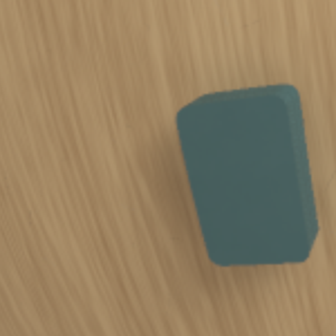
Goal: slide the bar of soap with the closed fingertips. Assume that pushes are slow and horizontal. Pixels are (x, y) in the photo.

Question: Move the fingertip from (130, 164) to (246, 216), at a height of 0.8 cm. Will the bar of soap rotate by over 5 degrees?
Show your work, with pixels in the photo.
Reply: In the photo, it goes mostly right.
The center of mass is at (250, 177). Projected to the push's height, it's at (253, 173).
The push's line passes below the center of mass.
Pushing right, below the center of mass, turns it counterclockwise.
Answer: Yes.
